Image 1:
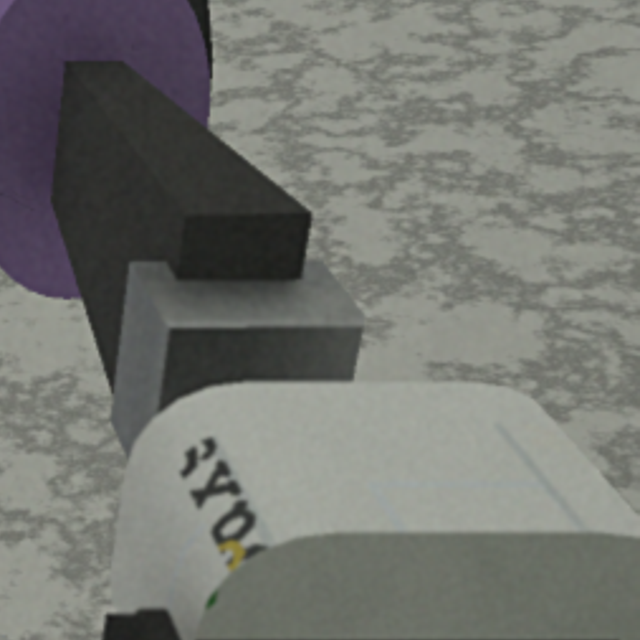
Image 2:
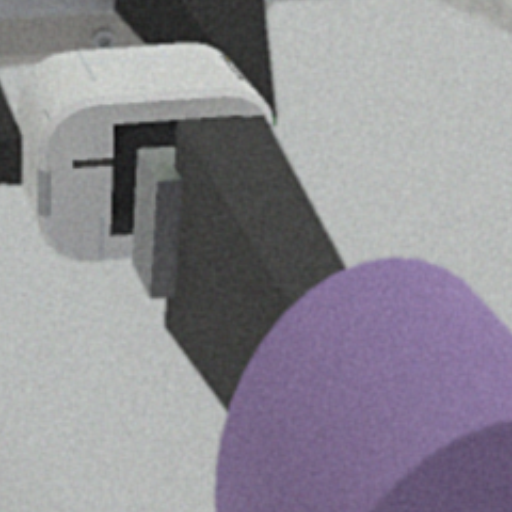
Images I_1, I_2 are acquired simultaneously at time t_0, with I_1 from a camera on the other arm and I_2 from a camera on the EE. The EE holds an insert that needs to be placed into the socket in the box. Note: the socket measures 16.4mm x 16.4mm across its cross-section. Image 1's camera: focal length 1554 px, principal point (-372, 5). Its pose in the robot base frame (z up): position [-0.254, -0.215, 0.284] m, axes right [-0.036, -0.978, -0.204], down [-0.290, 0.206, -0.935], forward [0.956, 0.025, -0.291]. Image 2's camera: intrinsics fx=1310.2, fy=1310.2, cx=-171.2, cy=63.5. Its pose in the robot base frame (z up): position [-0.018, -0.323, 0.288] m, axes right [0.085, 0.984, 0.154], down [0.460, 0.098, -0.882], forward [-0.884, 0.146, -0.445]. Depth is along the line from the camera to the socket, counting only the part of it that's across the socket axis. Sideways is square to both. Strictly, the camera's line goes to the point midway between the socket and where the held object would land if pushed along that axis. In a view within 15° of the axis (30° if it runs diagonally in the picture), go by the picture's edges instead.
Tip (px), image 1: (253, 407)
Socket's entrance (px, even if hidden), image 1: (296, 511)
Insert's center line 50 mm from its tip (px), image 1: (80, 124)
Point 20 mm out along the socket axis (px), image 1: (202, 352)
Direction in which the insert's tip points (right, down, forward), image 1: [0.00, 0.37, -0.93]
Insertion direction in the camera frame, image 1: [0.00, 0.37, -0.93]
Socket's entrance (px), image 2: (174, 176)
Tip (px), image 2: (197, 200)
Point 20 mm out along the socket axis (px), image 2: (224, 257)
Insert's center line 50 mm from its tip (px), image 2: (371, 476)
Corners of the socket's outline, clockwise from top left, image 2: (113, 123), (241, 115), (233, 227), (110, 236)
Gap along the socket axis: 10 mm
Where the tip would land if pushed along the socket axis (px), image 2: (174, 163)
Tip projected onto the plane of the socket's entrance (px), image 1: (303, 490)

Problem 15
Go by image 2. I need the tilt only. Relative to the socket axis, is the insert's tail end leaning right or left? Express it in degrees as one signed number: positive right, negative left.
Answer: 0

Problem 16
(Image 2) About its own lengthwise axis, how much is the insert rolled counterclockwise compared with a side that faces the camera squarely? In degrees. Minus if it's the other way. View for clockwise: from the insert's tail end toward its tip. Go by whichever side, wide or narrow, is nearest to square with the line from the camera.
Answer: -31

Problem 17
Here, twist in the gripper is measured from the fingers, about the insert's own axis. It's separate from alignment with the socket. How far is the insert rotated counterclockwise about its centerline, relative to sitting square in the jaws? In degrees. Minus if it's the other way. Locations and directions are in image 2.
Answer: 2

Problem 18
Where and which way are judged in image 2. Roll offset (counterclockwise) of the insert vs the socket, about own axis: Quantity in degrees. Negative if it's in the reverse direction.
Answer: -1

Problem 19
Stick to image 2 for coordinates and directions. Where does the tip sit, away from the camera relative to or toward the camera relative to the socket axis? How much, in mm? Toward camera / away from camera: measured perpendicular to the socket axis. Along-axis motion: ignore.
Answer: Toward, 2 mm

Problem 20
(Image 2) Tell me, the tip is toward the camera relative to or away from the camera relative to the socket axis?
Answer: Toward

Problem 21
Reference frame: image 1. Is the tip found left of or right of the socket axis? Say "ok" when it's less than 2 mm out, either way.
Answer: ok

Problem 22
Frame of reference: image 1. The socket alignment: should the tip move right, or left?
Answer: Left
